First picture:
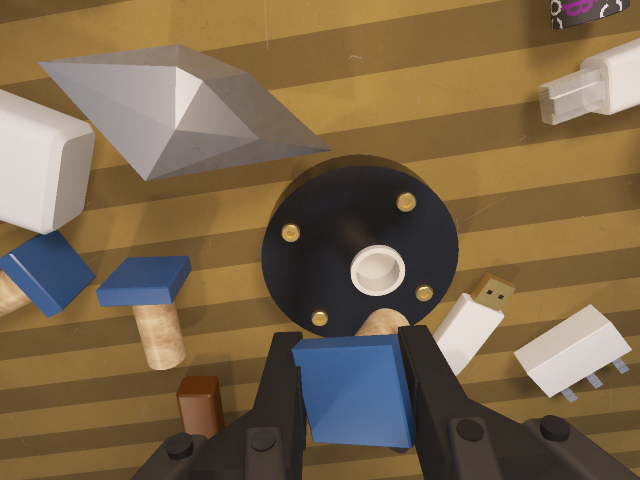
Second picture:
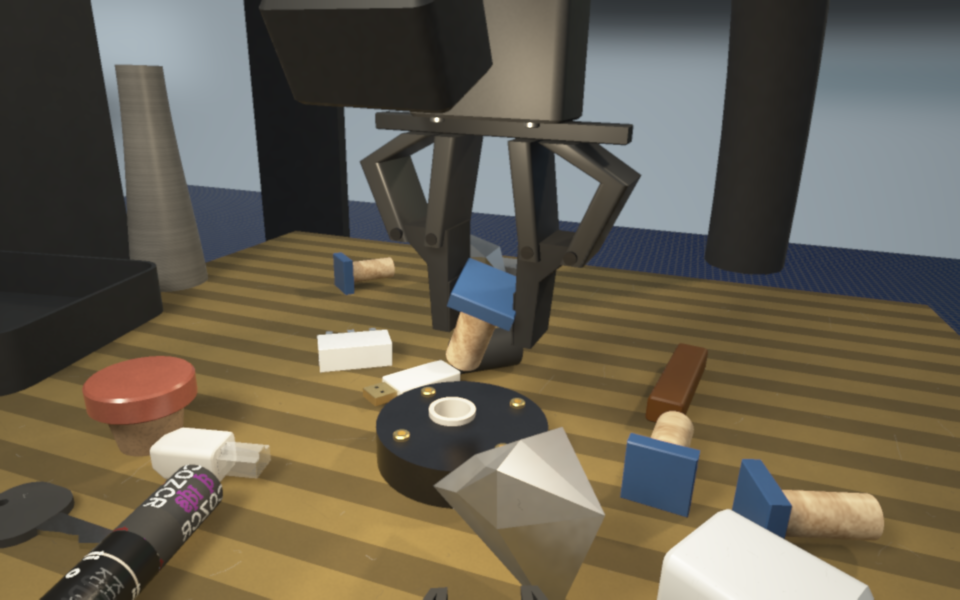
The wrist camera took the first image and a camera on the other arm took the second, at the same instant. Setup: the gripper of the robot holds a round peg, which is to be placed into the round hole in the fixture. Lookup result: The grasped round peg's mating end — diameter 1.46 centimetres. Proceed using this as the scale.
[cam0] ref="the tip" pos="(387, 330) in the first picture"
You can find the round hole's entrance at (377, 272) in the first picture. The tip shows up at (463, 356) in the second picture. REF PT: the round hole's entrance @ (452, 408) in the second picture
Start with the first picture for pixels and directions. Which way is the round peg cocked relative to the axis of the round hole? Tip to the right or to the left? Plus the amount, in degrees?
Right, 18°
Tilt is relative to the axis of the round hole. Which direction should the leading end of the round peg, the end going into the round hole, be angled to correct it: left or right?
left
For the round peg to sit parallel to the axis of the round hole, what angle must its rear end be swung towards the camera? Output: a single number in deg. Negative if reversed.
-19
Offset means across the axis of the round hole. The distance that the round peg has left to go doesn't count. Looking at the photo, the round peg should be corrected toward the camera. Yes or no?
Yes
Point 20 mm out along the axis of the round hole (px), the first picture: (387, 304)
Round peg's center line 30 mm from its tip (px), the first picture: (360, 377)
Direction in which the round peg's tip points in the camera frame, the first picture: [0.38, -0.21, 0.90]
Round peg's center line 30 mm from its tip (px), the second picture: (484, 304)
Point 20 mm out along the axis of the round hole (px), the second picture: (452, 363)
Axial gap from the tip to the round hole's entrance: 1.84 cm
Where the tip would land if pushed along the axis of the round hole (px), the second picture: (462, 396)
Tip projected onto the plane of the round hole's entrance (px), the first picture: (379, 298)
